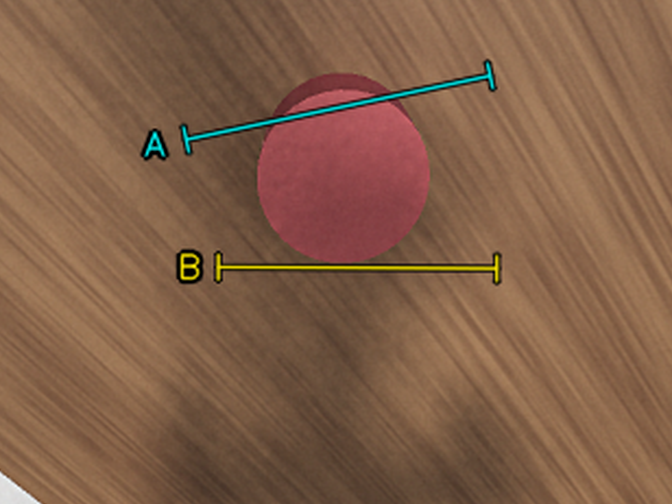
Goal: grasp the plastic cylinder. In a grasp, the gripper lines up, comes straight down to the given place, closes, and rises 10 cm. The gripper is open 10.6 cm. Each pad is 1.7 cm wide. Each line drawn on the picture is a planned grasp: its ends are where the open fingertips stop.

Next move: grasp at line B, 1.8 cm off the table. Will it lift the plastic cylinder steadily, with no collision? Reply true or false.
false
